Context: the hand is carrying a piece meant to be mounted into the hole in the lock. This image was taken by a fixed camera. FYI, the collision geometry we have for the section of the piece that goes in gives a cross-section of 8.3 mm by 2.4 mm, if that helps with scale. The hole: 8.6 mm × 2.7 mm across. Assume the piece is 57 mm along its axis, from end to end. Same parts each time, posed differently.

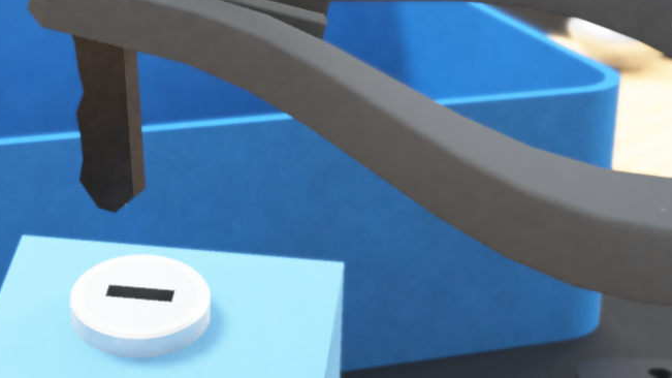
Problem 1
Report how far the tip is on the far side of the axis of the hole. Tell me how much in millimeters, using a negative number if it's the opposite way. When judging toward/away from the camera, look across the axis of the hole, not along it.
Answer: -7.6
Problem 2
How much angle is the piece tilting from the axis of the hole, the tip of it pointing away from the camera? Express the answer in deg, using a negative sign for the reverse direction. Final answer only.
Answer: -3
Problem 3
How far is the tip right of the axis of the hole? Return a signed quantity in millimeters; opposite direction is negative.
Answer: -3.1
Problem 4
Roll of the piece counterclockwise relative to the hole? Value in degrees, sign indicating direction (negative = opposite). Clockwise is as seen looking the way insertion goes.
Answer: -25
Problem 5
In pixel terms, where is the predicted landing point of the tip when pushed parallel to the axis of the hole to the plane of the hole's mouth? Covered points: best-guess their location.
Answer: (116, 330)

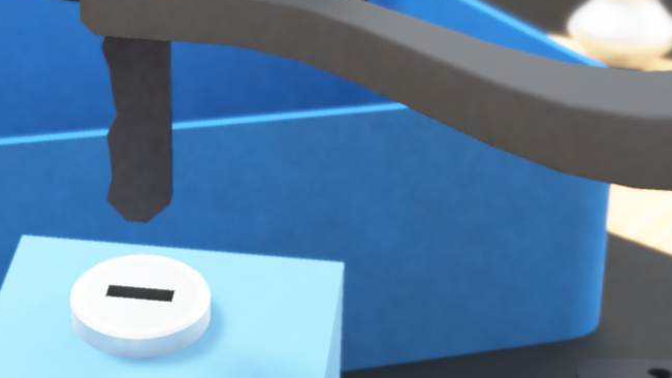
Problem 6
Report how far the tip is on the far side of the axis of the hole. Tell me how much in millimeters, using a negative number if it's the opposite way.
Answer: 0.0
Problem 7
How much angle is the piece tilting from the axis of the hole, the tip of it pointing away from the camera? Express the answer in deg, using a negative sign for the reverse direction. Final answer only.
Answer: 0
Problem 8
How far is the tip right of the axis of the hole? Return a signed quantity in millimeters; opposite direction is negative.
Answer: 0.0
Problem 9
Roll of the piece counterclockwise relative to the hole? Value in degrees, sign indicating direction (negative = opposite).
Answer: 0
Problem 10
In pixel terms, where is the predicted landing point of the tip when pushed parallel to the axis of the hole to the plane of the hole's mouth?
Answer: (140, 293)

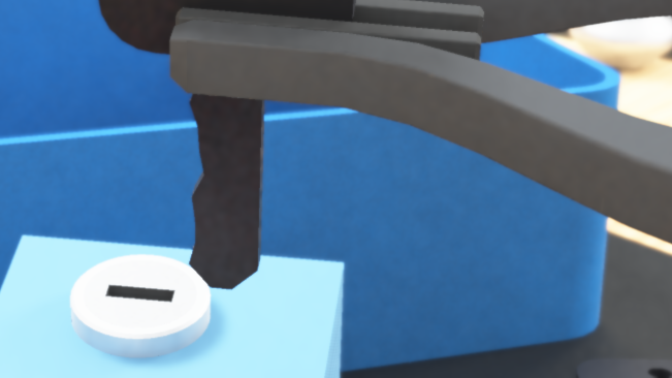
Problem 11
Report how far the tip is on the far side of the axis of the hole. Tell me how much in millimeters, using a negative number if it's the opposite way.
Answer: -20.6
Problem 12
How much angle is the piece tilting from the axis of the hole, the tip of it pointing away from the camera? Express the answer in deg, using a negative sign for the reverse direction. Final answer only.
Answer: 0
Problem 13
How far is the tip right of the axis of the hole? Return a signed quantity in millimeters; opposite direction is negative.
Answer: +9.8
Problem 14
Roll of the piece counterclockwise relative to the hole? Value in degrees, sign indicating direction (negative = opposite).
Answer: 0
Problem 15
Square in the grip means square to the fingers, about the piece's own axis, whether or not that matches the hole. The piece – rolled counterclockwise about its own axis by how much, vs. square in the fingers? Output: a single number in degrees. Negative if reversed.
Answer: 0

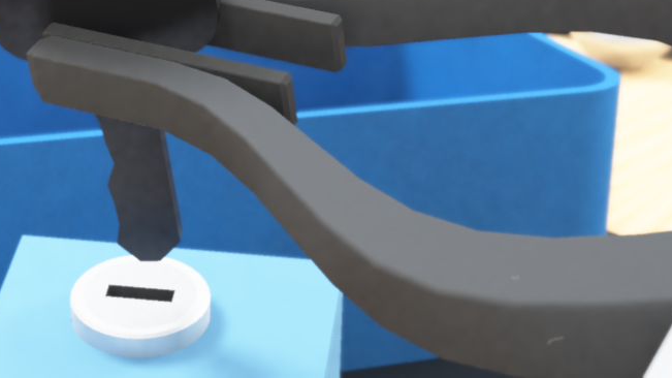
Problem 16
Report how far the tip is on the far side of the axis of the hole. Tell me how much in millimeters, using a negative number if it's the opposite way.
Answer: -0.9
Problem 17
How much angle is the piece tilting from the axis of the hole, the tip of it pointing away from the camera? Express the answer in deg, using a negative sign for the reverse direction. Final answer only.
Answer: +4
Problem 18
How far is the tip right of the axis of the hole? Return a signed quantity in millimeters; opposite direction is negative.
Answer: +1.6
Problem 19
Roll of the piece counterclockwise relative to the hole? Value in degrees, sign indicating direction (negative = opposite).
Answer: +1
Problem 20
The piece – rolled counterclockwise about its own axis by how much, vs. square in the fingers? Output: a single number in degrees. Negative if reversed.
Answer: +23
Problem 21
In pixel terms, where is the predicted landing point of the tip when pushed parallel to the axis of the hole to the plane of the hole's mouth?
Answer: (152, 297)

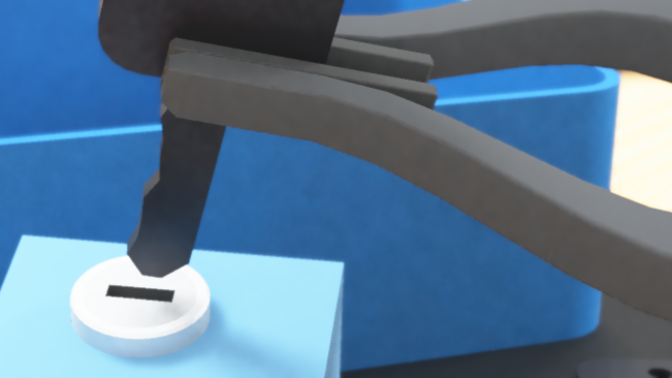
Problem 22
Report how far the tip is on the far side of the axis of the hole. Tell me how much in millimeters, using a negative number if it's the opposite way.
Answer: +0.6
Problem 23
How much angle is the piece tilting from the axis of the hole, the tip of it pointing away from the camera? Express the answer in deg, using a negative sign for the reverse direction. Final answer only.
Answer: +5
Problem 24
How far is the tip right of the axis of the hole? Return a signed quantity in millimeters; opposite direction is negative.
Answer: +1.5
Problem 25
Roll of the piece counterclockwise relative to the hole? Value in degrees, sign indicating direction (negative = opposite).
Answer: +10
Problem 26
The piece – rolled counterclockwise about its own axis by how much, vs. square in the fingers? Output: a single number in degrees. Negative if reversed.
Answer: +1
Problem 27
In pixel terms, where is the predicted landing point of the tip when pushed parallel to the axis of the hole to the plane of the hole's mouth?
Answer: (152, 290)

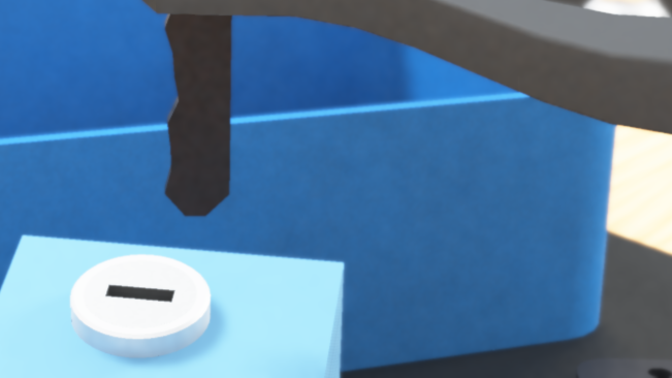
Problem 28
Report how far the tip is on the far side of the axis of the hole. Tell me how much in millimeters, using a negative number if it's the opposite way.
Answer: -1.1
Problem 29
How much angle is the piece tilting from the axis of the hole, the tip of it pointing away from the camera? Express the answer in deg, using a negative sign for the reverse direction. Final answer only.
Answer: -8
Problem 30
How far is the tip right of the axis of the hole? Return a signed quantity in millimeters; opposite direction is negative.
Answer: +7.0
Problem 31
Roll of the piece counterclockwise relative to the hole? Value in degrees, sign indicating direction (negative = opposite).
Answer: +9
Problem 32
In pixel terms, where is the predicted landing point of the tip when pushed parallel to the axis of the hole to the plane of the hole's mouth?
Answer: (195, 298)

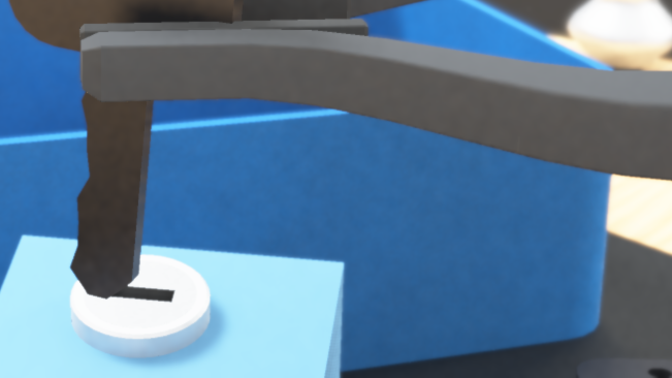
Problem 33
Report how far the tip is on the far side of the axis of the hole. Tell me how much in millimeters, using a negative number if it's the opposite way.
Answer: -12.3
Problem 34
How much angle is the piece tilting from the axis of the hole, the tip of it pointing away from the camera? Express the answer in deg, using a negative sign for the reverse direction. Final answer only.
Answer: -8
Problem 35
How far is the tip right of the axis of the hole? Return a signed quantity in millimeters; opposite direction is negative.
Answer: -4.8
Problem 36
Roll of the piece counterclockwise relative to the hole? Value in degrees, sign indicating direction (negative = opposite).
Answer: -11
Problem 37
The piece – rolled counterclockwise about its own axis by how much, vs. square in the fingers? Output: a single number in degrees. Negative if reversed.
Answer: -25
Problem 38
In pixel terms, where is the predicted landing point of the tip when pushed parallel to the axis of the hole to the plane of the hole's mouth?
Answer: (103, 355)

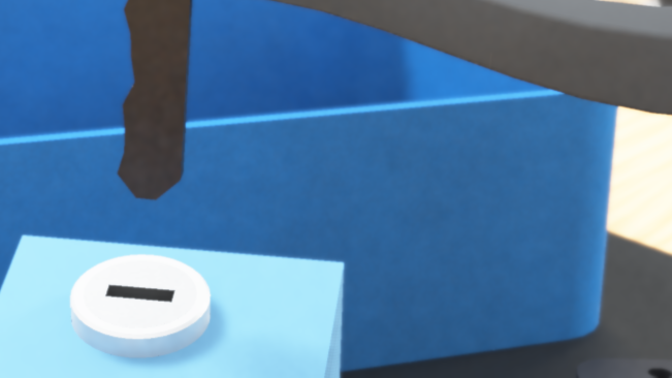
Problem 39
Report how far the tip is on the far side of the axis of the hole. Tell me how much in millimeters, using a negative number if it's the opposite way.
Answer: +2.6
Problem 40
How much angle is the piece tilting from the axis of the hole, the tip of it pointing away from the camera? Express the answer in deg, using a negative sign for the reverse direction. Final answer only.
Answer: -9
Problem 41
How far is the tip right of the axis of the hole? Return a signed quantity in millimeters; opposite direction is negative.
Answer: +1.2
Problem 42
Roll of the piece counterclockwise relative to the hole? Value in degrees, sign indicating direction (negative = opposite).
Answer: 0
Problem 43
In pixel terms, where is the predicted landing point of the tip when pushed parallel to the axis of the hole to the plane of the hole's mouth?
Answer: (149, 281)
